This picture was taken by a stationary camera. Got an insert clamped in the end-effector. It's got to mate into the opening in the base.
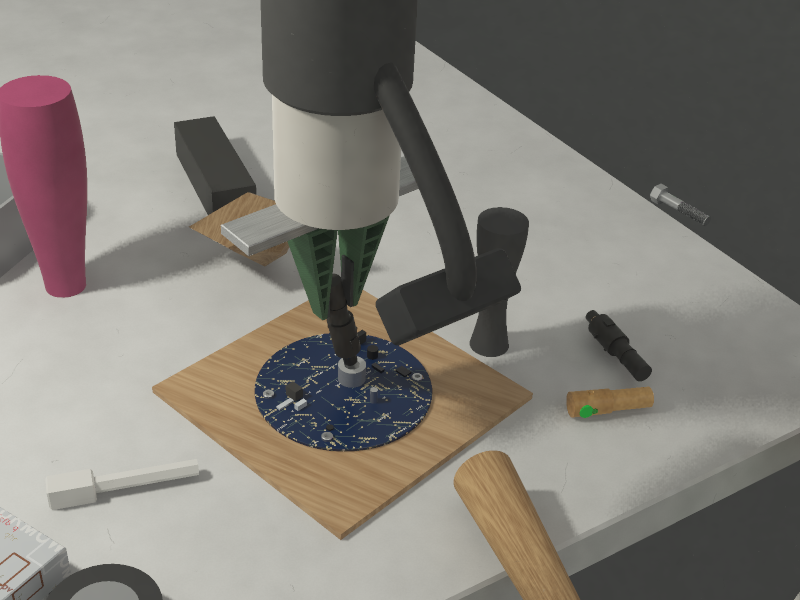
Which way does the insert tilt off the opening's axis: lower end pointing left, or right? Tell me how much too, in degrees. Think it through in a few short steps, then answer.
Lower end at [350, 361]
50 mm back along its center line: [334, 294]
If it were straight, that would be at [352, 289]
The difference has a component of 18.1 px left
At about 1.86 px/mm, that's 18.1 / 1.86 = 9.7 mm
Its top leans asin(9.7 / 50) = 11° that way, so its lower end points right
Final answer: 11 degrees right
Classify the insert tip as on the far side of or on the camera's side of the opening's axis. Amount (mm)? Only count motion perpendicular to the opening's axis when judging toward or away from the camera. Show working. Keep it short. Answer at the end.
Lower end at [350, 361], opening at [352, 364]
Gap along the axis ≈ 6.1 mm
Pushed straight in, it lands at [350, 369]
Its miss has a component of 5.0 px towards the camera
Scale that way ≈ 1.13 px/mm
Offset = 5.0 / 1.13 = 4.4 mm
Final answer: 4.4 mm to the camera's side
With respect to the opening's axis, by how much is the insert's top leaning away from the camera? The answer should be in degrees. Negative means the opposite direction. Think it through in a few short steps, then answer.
Lower end at [350, 361]
50 mm back along its center line: [334, 294]
If it were straight, that would be at [352, 289]
The difference has a component of 3.9 px towards the camera
At about 1.1 px/mm, that's 3.9 / 1.1 = 3.5 mm
Its top leans asin(3.5 / 50) = 4° that way, so its lower end points away from the camera
Final answer: -4
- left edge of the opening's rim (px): [344, 364]
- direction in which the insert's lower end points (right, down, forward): [0.15, 0.74, 0.65]
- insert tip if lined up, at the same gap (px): [352, 356]
